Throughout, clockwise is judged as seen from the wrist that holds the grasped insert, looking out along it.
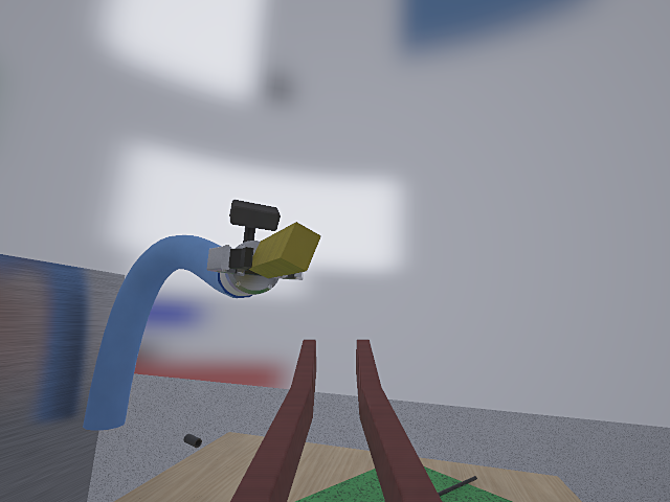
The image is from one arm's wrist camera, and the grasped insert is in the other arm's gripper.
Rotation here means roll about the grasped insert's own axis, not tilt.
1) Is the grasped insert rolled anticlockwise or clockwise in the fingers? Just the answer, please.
Anticlockwise
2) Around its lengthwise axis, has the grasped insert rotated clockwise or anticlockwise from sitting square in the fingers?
Anticlockwise
